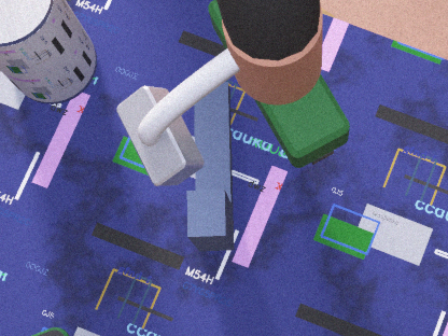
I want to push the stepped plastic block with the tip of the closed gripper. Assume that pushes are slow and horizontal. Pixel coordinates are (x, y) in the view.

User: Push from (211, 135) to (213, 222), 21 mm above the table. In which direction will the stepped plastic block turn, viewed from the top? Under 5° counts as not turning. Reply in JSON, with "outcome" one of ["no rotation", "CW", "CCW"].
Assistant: {"outcome": "no rotation"}

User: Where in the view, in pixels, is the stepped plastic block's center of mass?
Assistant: (212, 186)

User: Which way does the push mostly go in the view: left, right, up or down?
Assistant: down
